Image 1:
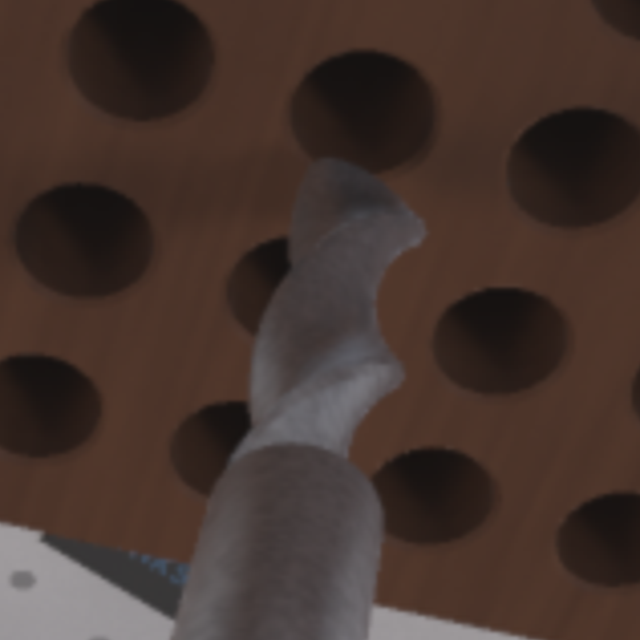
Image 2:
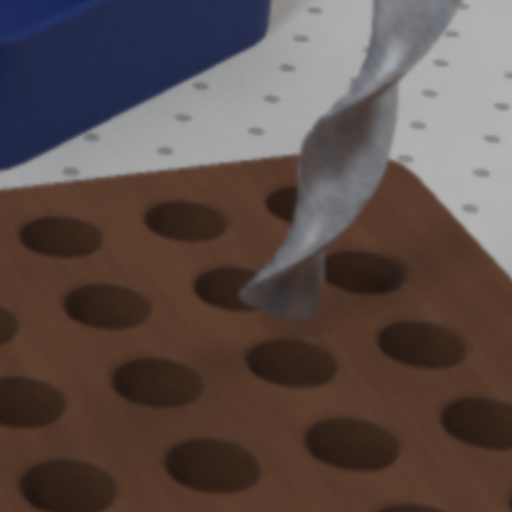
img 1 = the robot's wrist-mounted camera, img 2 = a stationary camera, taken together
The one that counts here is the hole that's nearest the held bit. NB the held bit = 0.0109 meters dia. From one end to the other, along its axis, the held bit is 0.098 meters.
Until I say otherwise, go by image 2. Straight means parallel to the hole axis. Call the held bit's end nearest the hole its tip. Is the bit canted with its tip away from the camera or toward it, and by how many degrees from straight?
Tip away from the camera, 5°
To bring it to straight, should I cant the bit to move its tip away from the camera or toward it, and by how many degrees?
Tip toward the camera, 5°
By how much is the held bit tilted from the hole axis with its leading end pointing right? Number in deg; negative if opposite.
-14
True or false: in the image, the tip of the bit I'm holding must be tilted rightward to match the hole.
True
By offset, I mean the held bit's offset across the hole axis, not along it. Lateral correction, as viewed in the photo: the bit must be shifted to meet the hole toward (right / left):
Right
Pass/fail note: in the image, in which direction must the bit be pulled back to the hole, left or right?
Right
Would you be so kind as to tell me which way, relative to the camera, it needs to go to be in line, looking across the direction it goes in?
Toward the camera
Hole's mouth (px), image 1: (362, 118)
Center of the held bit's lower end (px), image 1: (363, 203)
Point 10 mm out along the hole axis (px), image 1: (366, 185)
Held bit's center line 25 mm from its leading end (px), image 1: (337, 325)
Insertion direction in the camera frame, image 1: [0.01, -0.64, 0.77]
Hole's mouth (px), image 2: (292, 359)
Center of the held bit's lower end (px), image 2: (277, 304)
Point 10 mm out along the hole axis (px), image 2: (300, 295)
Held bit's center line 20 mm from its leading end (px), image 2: (329, 187)
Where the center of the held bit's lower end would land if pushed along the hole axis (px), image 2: (272, 345)
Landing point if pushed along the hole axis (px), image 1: (361, 160)
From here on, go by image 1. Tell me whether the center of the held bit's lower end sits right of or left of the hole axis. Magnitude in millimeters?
0.3 mm left
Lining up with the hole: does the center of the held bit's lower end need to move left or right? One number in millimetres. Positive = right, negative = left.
0.3
